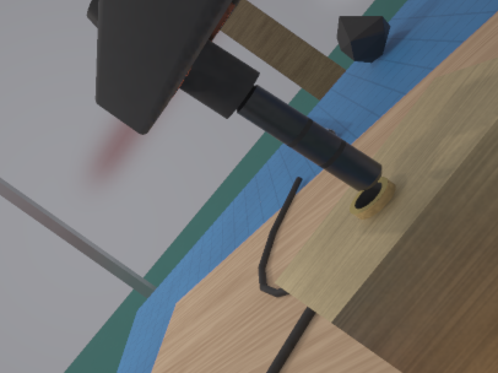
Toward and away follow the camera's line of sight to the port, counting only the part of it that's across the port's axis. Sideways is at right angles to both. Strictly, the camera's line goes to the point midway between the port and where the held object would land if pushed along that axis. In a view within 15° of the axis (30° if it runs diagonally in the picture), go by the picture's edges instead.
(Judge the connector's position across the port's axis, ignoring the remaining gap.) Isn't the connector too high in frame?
Yes

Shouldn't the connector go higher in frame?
No

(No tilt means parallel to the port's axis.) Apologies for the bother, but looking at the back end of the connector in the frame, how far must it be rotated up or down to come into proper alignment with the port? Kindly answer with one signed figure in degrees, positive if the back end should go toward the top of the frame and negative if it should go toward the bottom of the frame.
+2°

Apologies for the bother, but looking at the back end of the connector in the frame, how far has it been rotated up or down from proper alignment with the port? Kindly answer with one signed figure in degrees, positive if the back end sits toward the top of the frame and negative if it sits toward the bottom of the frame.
-2°

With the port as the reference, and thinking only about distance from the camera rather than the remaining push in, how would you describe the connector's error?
Closer to the camera than the target

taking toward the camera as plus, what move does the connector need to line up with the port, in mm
-7.1 mm

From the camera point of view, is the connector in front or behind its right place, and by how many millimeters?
In front, 7.1 mm
